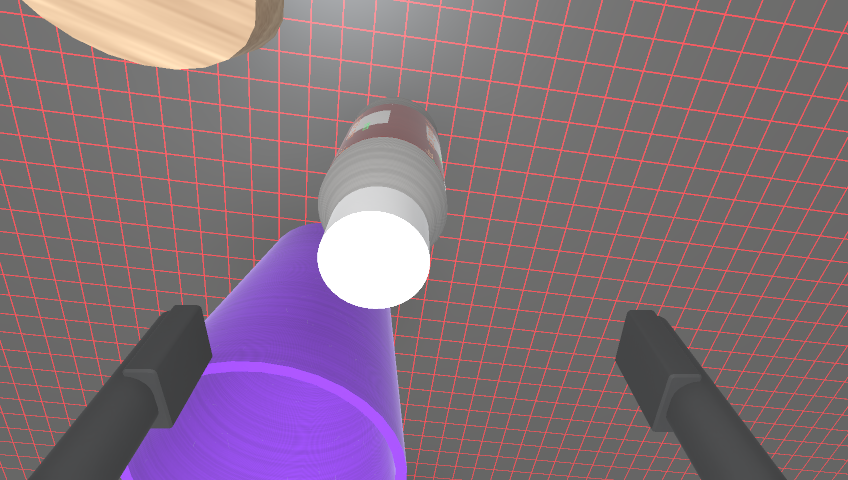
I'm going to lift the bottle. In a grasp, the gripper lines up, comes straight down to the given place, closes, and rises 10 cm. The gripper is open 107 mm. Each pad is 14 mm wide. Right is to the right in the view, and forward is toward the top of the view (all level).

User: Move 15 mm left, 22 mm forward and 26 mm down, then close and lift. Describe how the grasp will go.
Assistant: It's held firmly, and lifts cleanly.

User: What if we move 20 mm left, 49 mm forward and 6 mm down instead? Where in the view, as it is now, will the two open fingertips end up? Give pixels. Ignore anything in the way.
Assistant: [81, 139] and [561, 147]

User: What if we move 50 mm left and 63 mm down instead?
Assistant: [139, 226] and [425, 230]

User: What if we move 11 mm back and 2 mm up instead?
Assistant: [213, 370] and [616, 374]

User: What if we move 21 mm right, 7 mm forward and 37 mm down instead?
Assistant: [314, 241] and [646, 246]

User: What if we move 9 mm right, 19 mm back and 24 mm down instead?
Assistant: [278, 331] and [609, 335]

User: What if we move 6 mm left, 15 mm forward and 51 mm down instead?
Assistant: [239, 201] and [554, 206]
